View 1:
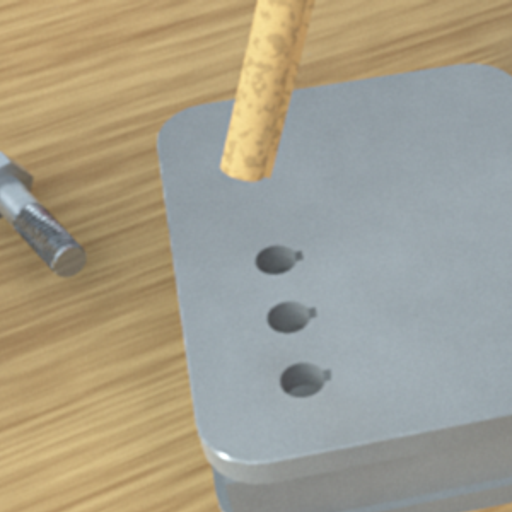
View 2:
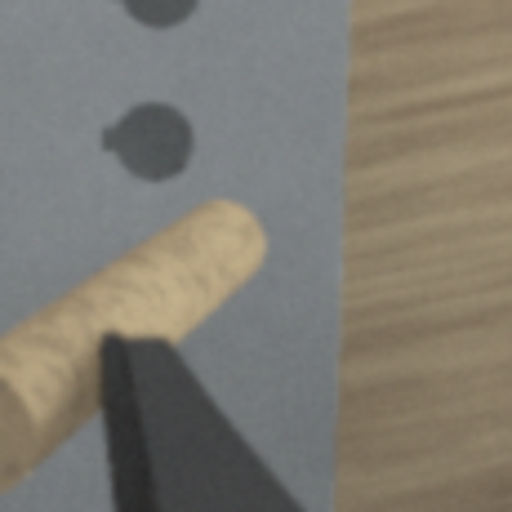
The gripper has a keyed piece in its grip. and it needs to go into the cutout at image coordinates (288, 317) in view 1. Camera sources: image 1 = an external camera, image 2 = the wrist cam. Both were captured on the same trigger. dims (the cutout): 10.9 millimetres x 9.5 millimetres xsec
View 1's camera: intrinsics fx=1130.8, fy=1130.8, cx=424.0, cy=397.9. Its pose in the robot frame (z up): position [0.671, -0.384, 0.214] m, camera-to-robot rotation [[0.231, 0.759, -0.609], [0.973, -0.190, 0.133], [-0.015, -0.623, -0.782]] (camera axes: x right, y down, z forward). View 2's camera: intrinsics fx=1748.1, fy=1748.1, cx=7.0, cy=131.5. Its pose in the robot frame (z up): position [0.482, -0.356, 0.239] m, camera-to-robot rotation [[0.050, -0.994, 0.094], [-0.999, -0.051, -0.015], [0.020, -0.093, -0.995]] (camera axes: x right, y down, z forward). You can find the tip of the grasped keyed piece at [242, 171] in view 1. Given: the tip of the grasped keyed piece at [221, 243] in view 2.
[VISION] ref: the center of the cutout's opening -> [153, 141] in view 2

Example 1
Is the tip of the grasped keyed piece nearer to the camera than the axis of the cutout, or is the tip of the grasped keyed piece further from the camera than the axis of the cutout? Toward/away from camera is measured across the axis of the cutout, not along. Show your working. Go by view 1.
Tip at [242, 171], cutout at [288, 317]
Gap along the axis ≈ 31.0 mm
Pushed straight in, it lands at [261, 279]
Its miss has a component of 41.1 px further from the camera
Scale that way ≈ 3.26 px/mm
Offset = 41.1 / 3.26 = 12.6 mm
So: Further
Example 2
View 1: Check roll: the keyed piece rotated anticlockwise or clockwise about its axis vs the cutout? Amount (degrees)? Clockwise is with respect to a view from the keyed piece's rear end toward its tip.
3° anticlockwise
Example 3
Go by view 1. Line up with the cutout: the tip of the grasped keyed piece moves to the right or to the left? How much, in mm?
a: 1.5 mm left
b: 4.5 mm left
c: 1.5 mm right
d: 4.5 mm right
d
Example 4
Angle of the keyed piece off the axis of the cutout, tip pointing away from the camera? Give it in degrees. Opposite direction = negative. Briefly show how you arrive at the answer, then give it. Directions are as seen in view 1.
If it were straight, the keyed piece would be seen about 51° from end-on
It's seen about 68° from end-on
Its rear end leans 68 - 51 = 17° further from the camera, so its tip points nearer to the camera
So: -17
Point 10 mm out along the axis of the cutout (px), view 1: [283, 284]
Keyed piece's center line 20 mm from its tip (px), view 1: [264, 77]
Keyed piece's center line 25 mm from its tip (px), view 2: [147, 300]
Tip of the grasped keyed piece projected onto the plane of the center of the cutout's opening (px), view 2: [184, 251]
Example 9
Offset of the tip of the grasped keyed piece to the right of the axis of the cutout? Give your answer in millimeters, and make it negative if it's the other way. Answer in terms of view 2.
3.5
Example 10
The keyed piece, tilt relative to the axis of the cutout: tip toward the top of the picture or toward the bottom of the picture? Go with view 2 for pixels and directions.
Up
